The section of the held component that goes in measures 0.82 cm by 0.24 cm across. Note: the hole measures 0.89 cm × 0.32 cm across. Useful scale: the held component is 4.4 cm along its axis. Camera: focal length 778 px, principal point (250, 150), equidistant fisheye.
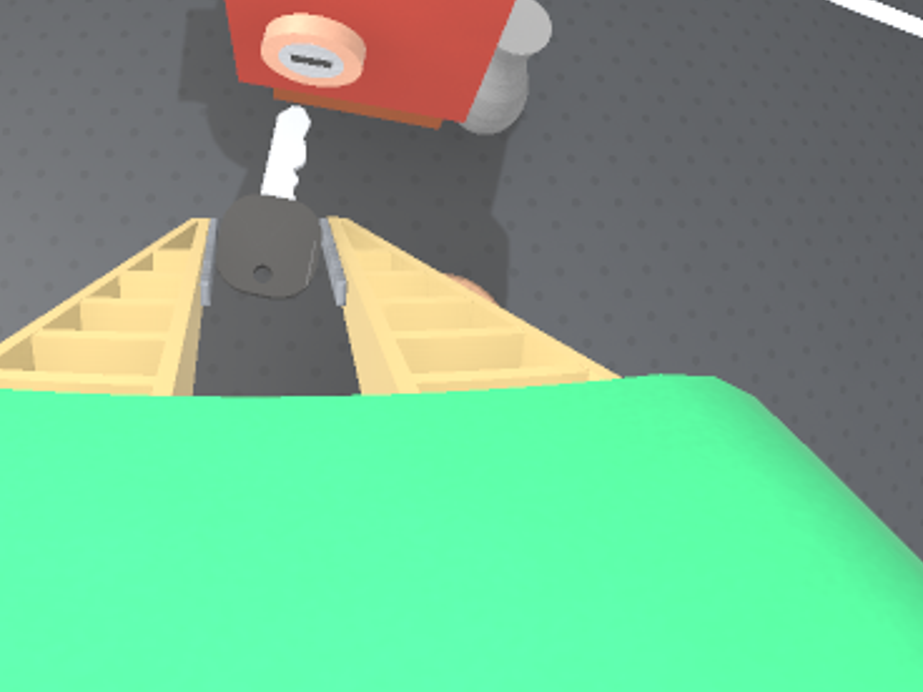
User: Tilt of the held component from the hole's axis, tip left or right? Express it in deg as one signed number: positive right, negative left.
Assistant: -1
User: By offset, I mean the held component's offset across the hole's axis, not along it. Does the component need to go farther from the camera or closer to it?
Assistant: Closer to the camera, by 18 mm.
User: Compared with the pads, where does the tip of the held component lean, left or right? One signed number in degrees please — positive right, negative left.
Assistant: 12
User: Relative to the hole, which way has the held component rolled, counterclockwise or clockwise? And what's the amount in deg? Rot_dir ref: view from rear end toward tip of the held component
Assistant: Can't tell exactly from this view: probably between 31° clockwise and 1° counterclockwise. A closer look or another angle would help.
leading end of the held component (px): (297, 108)
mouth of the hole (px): (311, 61)
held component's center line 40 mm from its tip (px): (262, 275)
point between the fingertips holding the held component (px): (269, 227)
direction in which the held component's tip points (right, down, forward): [0.21, -0.91, 0.36]
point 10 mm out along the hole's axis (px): (301, 102)
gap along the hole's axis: 3 mm
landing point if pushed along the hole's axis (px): (300, 97)
